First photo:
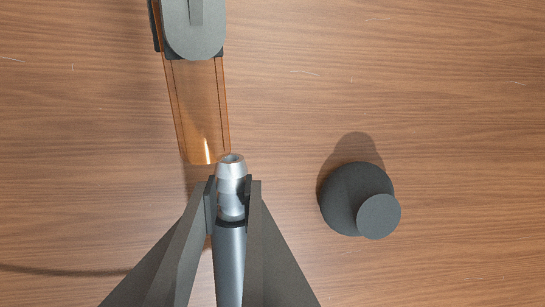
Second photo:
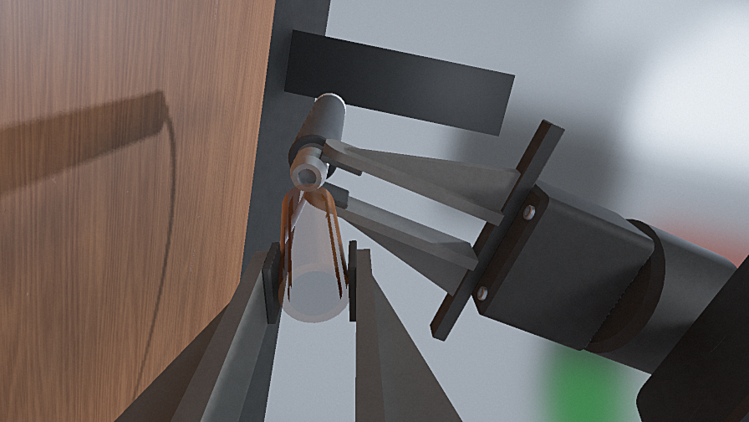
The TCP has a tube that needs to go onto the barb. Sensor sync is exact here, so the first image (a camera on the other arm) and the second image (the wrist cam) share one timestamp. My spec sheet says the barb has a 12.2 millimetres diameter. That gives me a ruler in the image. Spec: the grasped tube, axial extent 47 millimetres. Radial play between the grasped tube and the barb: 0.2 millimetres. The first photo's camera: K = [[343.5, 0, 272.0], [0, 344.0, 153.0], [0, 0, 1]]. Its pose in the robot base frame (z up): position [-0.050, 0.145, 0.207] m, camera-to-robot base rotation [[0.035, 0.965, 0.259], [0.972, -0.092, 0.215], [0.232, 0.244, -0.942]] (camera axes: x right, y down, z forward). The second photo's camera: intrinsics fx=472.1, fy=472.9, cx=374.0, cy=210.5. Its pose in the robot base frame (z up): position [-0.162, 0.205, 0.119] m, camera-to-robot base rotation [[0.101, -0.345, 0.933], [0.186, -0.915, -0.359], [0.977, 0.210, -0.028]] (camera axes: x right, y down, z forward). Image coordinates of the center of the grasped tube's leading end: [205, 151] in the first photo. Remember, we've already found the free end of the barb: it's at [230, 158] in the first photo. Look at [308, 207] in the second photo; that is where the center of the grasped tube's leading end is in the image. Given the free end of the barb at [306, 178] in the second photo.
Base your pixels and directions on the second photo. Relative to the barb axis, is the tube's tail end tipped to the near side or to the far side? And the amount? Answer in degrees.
2° to the far side
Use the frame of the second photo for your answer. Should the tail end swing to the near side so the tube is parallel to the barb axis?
yes
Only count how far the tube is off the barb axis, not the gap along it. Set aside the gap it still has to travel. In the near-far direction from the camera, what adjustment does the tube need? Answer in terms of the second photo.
Move it nearer the camera.
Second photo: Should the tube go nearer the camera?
Yes
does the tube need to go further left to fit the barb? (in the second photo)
yes
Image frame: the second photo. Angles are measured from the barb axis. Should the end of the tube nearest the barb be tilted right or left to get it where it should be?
right
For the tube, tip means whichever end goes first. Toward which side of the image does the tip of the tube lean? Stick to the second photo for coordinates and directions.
Left
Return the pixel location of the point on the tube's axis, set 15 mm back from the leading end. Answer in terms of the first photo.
[200, 110]
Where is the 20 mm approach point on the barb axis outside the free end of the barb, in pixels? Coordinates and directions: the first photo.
[227, 102]
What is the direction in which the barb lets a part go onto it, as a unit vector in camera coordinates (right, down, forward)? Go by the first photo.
[0.00, 0.92, 0.38]
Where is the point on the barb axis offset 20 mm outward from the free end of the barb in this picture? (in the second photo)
[299, 199]
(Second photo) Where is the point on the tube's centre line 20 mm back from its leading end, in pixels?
[310, 237]
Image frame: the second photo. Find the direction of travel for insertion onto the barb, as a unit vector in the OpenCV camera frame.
[-0.03, -0.37, 0.93]
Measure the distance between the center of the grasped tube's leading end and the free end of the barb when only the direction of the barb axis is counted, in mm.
4.1
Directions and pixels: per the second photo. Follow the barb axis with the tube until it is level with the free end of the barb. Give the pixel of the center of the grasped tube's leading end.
[309, 202]
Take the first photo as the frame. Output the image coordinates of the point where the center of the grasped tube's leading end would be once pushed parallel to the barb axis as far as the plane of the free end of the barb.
[206, 162]
